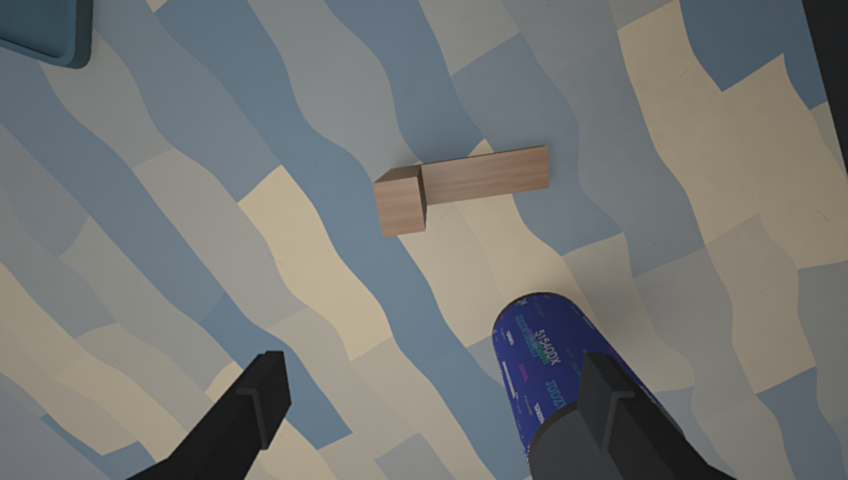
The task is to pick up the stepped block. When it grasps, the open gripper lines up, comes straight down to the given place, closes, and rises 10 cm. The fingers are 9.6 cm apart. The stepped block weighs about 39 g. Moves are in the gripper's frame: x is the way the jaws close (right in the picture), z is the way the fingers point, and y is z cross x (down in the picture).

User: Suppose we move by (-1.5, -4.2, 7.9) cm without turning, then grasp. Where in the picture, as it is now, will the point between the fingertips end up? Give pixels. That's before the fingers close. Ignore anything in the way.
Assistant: (403, 205)

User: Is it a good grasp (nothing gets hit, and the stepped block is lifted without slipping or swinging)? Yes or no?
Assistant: Yes

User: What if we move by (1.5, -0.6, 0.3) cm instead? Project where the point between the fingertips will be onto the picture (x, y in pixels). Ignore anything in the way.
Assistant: (476, 358)

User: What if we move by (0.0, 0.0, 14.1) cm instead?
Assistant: (432, 245)

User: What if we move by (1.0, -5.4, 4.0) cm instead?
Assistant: (456, 194)

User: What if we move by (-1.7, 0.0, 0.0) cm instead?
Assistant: (381, 377)
